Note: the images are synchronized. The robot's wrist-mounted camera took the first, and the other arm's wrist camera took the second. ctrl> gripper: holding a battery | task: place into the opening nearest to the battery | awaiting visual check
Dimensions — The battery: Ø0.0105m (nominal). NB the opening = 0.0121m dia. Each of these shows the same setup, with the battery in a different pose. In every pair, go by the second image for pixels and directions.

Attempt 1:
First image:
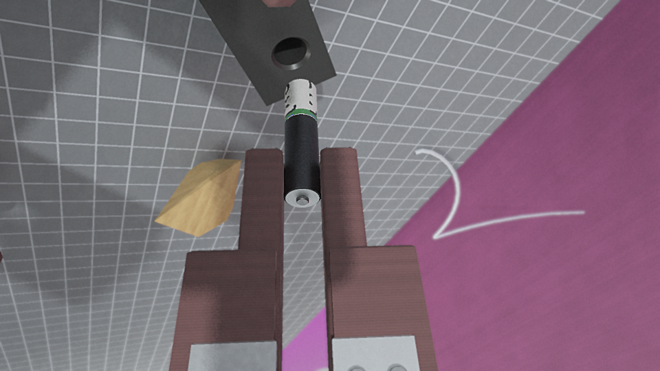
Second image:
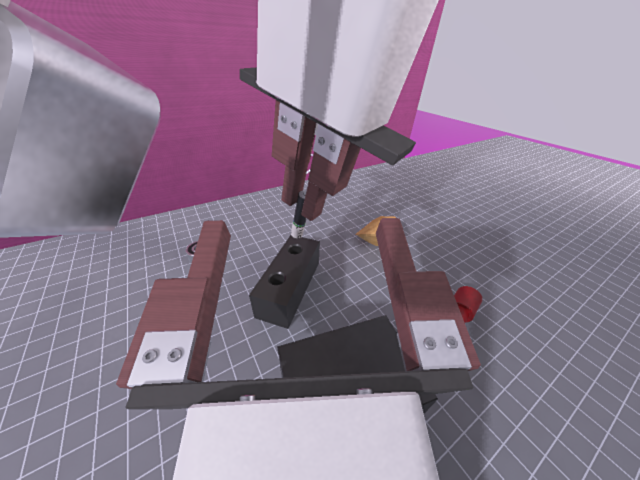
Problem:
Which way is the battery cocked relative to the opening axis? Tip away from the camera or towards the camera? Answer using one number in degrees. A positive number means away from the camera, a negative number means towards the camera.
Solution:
10

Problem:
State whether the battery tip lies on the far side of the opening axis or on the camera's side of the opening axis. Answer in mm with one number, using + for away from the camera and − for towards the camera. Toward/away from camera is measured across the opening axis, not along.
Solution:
0.7

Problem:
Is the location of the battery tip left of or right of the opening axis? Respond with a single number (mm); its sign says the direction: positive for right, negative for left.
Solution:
1.9

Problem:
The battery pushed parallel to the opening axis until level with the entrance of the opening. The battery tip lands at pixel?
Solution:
[297, 248]

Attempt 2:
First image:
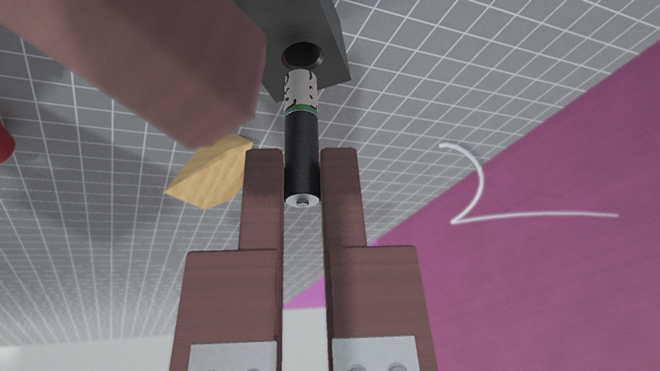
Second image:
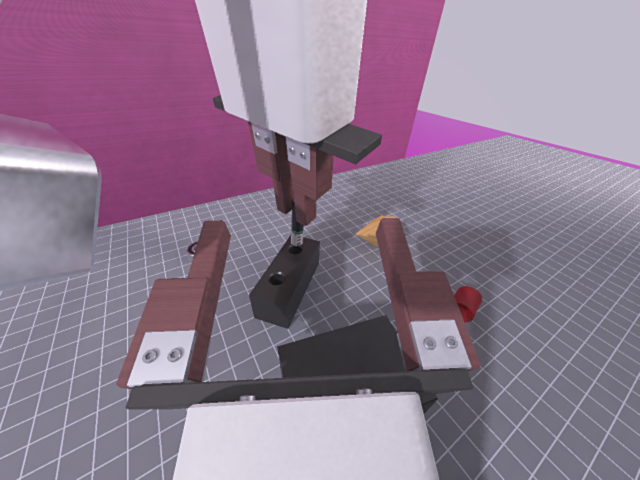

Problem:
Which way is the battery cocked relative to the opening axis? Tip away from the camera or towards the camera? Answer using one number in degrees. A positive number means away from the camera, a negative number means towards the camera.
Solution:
4

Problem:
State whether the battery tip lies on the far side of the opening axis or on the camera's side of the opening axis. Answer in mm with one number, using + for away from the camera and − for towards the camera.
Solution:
-0.7

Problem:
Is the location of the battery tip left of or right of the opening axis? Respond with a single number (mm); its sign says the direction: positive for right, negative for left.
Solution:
1.5

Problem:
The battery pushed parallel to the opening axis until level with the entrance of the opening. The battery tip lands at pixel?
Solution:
[296, 249]
